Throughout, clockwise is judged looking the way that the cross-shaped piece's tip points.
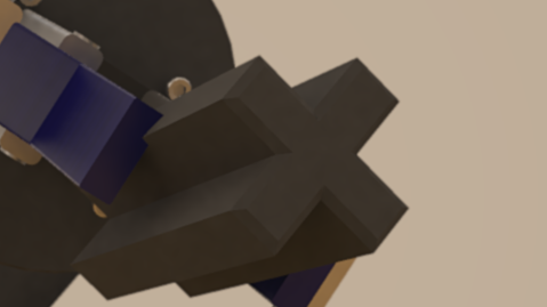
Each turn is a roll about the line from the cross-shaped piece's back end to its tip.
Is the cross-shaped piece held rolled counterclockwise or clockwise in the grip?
Counterclockwise
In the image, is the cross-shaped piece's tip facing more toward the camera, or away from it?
Toward
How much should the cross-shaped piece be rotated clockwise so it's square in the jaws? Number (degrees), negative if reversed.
16
